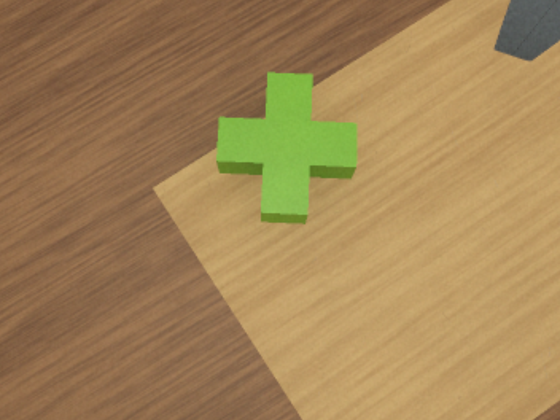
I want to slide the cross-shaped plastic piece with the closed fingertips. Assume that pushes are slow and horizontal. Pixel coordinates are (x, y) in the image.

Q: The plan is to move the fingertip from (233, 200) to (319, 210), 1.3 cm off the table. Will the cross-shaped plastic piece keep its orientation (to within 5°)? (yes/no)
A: no
